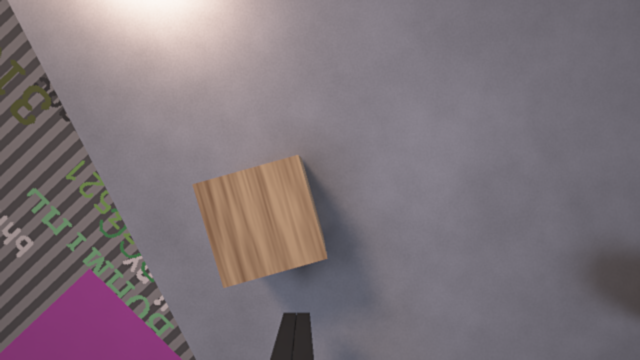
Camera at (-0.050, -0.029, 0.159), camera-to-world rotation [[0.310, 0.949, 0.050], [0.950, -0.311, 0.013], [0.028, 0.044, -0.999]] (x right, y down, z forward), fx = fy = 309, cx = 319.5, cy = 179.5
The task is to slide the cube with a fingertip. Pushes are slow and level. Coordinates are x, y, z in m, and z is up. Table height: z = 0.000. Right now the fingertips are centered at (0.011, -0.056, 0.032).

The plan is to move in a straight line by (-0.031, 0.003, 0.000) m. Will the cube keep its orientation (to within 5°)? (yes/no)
yes
